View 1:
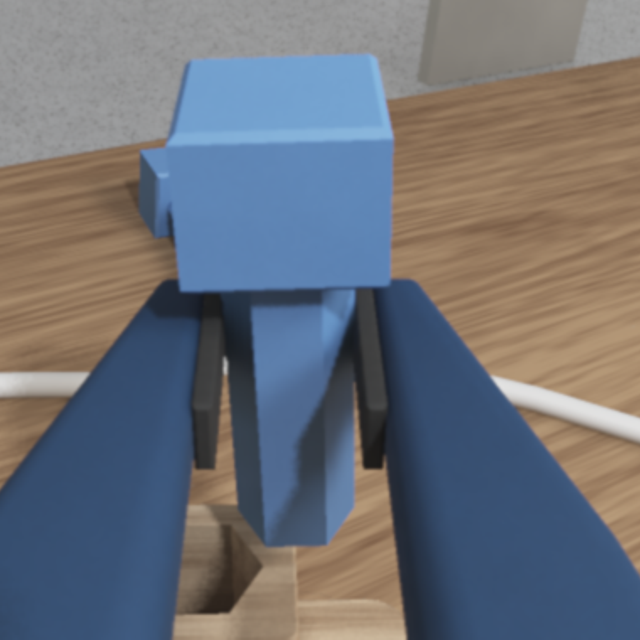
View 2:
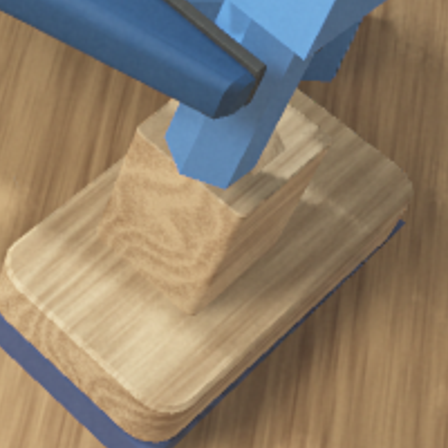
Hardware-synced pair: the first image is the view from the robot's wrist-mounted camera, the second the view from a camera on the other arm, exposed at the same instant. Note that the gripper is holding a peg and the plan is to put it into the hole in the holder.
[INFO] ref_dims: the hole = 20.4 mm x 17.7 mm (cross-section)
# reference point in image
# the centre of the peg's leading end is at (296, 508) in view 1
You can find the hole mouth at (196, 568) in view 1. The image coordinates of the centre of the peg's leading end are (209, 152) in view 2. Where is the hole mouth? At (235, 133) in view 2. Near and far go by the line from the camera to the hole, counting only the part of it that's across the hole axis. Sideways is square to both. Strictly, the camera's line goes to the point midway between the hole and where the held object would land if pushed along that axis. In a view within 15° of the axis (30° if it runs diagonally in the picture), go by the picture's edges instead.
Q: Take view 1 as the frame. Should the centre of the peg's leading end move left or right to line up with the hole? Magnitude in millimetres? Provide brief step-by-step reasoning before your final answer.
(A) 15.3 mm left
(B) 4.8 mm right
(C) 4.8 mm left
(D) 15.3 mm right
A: Tip at (296, 508), hole at (196, 568)
Gap along the axis ≈ 9.6 mm
Pushed straight in, it lands at (295, 554)
Its miss has a component of 99.4 px right
Scale that way ≈ 6.51 px/mm
Offset = 99.4 / 6.51 = 15.3 mm
So: A
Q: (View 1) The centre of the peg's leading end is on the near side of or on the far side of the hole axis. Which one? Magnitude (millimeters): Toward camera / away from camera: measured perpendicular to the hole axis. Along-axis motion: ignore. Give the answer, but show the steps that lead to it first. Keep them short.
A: View 1: tip at (296, 508), hole at (196, 568)
View 2: tip at (209, 152), hole at (235, 133)
Let g be the gap along the axis, d the offset away from view 1's camera, and s the offset to the right in view 1
s ≈ 15.3 mm
In view 1 it looks 7.2 mm out along the axis: 0.68 g + 0.73 d - 0.05 s = 7.2
In view 2 it looks -2.8 mm across the axis (right is positive): 0.95 d - 0.3 s = -2.8
Solving: g = 9.7 mm, d = 1.9 mm
So: Far side, 1.9 mm
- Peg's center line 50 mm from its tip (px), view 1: (284, 217)
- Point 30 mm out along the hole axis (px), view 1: (187, 414)
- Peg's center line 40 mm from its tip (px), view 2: (277, 10)
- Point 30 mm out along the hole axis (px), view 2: (281, 37)
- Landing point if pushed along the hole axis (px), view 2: (196, 181)
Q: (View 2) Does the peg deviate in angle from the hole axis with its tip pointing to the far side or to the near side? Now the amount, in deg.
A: Near side, 2°
